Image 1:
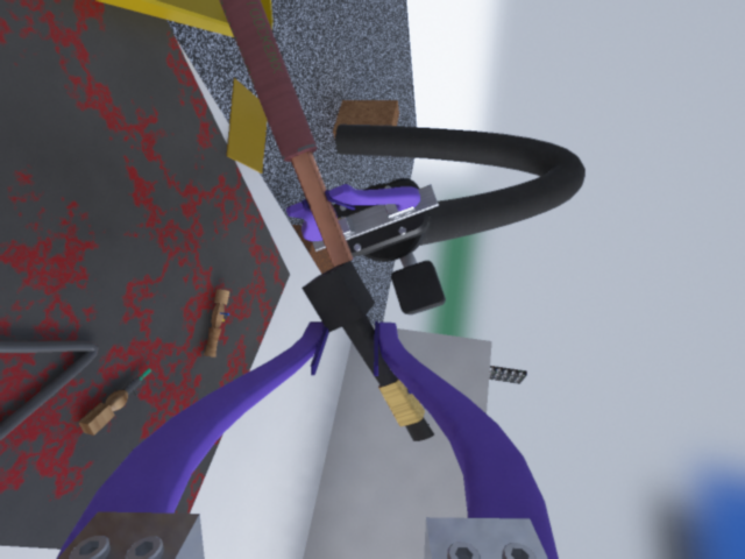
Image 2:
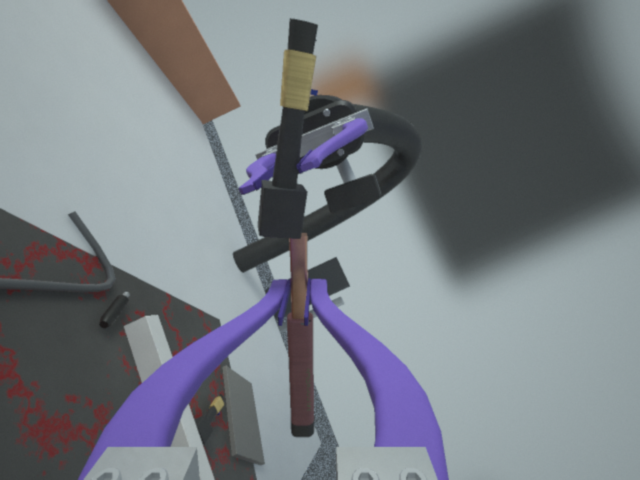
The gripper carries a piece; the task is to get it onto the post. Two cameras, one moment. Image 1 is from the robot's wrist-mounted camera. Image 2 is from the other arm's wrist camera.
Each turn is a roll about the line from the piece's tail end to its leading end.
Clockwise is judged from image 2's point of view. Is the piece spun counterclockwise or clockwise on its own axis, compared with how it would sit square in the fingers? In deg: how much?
counterclockwise, 19°
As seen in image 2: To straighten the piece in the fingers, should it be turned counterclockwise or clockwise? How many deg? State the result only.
clockwise, 19°
